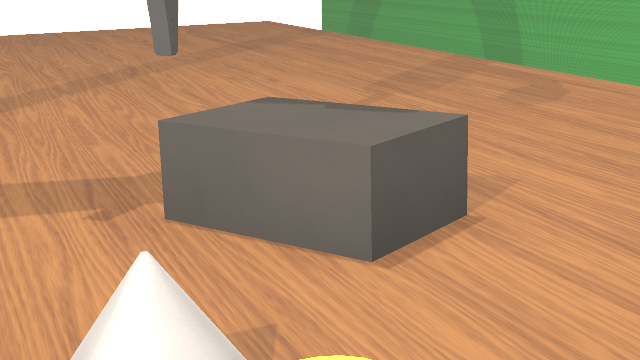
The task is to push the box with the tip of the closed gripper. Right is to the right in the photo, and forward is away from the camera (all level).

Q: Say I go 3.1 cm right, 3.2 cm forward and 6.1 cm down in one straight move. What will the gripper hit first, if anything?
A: Nothing
